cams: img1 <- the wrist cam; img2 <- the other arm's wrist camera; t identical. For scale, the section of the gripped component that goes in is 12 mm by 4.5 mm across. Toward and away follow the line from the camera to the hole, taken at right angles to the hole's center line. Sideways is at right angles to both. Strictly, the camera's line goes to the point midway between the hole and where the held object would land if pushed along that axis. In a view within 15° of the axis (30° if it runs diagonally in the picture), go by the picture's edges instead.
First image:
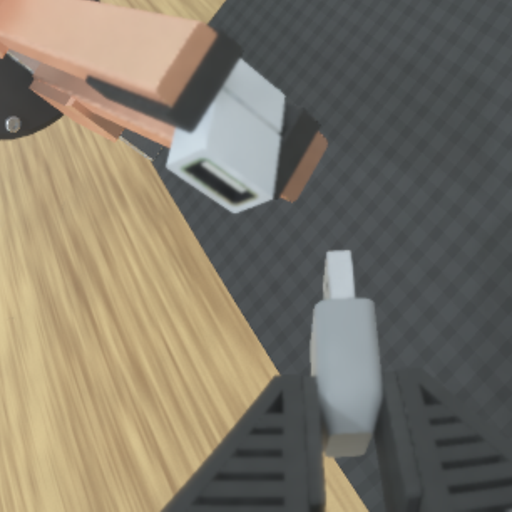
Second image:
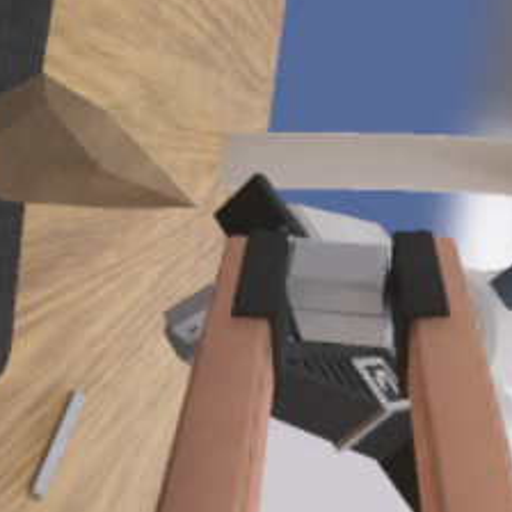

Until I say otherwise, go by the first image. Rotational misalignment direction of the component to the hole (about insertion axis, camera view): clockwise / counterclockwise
clockwise

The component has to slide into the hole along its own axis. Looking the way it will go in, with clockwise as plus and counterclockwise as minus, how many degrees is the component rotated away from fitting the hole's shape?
+40°

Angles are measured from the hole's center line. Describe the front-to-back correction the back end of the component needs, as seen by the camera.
Leaning away from the camera

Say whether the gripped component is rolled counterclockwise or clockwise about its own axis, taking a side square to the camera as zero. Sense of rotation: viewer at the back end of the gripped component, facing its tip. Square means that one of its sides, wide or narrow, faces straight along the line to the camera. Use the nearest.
Clockwise

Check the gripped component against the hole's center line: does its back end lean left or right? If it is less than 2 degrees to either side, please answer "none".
Right

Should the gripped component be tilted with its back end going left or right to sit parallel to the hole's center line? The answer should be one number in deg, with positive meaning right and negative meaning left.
-7

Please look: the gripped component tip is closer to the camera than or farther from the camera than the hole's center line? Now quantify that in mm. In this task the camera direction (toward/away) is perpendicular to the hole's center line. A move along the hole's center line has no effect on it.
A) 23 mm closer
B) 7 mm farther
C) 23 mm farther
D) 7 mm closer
C

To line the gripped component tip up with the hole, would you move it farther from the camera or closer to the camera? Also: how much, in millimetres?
Closer, 23 mm

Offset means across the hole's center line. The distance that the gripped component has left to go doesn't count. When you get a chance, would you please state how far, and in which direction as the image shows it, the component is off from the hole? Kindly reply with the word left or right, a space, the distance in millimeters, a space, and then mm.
right 22 mm

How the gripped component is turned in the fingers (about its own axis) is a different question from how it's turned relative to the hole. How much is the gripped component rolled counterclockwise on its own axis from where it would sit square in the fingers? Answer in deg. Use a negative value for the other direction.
0
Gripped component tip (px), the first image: (336, 268)
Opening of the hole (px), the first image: (219, 182)
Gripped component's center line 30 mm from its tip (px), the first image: (346, 415)
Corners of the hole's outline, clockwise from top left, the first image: (181, 168), (203, 158), (257, 196), (234, 205)
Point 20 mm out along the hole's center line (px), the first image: (199, 291)
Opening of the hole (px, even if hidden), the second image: (347, 321)
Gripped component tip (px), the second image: (191, 305)
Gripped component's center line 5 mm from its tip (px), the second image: (198, 313)
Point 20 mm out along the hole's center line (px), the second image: (356, 361)
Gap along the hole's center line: 2 mm
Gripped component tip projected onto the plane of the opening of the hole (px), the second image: (189, 302)
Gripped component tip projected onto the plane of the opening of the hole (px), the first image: (337, 260)
